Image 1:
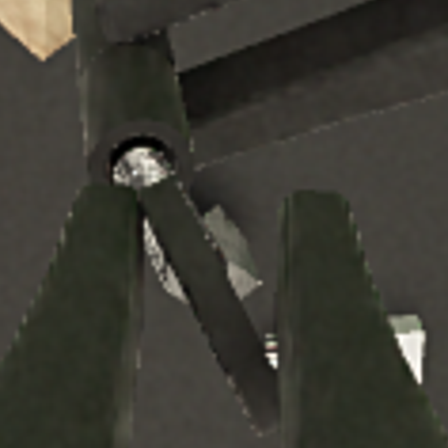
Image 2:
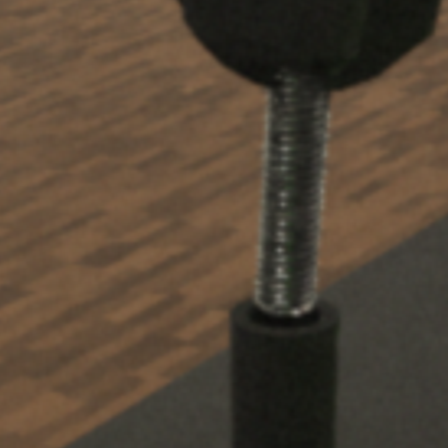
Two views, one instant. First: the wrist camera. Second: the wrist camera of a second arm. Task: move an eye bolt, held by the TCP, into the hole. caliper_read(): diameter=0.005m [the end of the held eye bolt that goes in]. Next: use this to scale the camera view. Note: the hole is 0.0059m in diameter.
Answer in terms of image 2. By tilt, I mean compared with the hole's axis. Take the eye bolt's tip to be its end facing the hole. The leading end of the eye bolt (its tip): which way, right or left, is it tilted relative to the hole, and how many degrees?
Left, 3°

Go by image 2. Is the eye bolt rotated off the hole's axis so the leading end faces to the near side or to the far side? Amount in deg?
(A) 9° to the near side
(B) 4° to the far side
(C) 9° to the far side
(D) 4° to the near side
C

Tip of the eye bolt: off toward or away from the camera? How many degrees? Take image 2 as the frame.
Away, 9°

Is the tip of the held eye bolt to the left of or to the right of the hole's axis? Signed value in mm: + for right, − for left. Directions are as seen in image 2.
0.0
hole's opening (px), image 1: x=142, y=168
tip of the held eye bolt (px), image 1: x=140, y=174
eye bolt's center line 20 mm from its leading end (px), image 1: x=190, y=262
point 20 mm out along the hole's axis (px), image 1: x=160, y=283
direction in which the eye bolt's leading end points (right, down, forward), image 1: [-0.20, -0.32, 0.93]
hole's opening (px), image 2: x=284, y=314
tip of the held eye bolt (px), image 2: x=284, y=301
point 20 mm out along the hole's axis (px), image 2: x=286, y=71
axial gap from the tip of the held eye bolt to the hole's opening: 1.0 mm
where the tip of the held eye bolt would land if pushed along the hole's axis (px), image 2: x=284, y=313
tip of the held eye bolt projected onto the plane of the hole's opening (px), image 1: x=139, y=169

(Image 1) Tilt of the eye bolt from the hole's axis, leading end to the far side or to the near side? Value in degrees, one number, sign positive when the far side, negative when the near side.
5

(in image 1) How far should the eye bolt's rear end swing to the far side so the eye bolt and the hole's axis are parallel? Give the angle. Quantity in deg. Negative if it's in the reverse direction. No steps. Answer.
5
